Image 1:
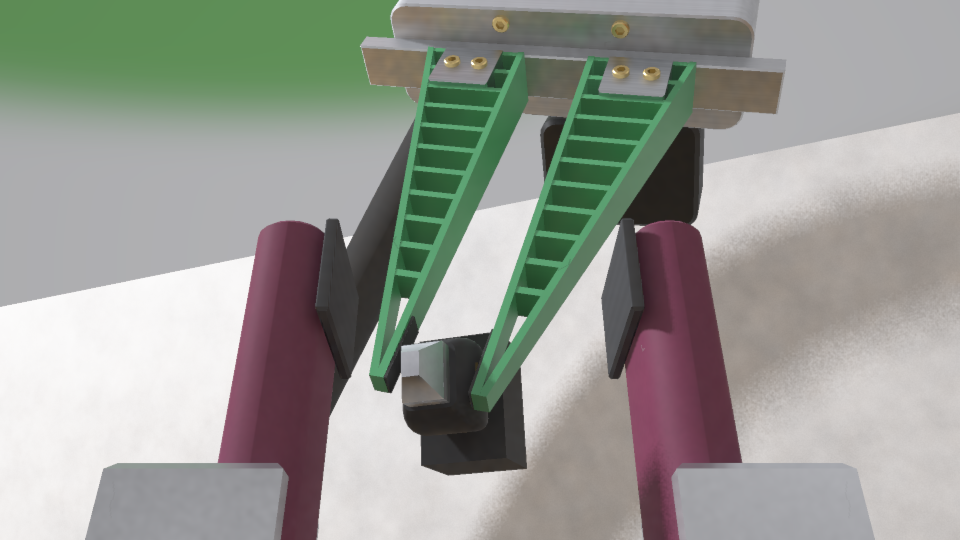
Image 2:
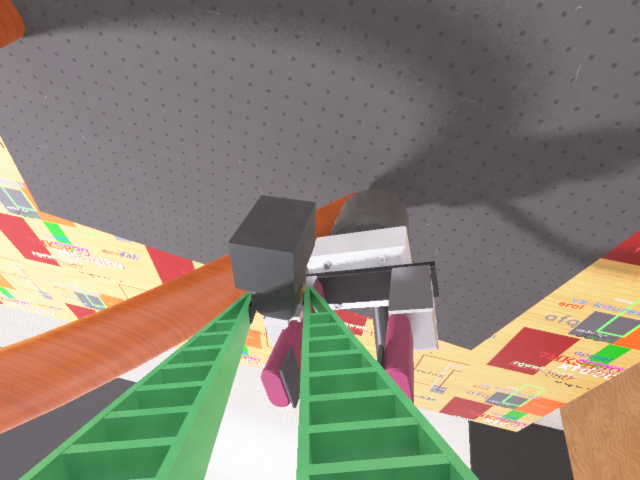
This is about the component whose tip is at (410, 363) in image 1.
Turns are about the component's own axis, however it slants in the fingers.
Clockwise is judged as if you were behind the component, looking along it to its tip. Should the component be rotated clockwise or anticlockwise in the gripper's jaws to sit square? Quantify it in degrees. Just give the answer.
16° anticlockwise
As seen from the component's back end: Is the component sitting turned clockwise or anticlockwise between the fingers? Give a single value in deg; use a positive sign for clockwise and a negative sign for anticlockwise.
16
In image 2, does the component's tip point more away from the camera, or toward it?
away
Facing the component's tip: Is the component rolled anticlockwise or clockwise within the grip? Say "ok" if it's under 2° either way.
anticlockwise
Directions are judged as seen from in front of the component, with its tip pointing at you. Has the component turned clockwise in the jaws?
no
